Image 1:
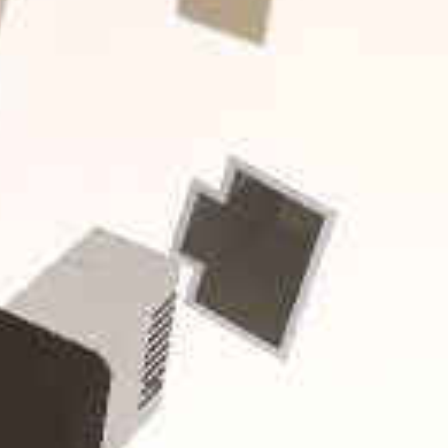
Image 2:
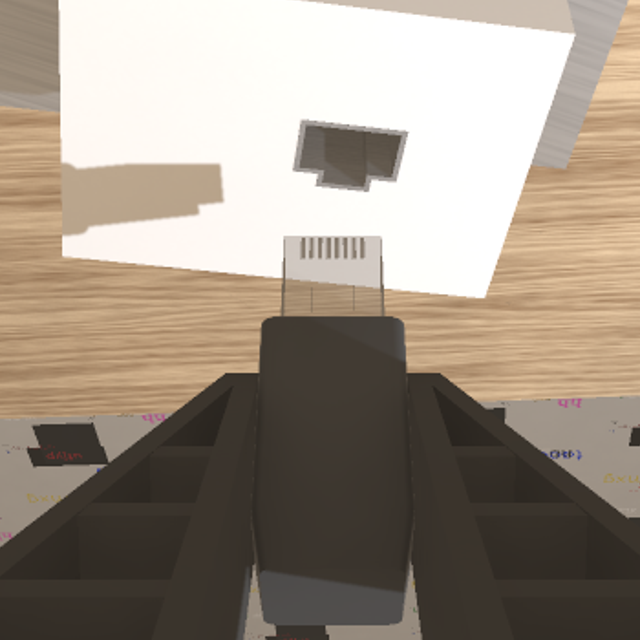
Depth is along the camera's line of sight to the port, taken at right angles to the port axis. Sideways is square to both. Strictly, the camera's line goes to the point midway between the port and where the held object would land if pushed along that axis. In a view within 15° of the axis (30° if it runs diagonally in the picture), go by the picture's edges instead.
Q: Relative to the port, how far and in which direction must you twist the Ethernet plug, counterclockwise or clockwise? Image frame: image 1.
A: Twist it 8.3° clockwise.
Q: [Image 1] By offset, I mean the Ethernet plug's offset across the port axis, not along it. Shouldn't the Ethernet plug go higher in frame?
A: No
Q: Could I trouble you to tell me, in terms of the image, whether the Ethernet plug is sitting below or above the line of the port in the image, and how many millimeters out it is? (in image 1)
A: Above, 3.4 mm
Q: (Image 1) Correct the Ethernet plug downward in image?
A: Yes
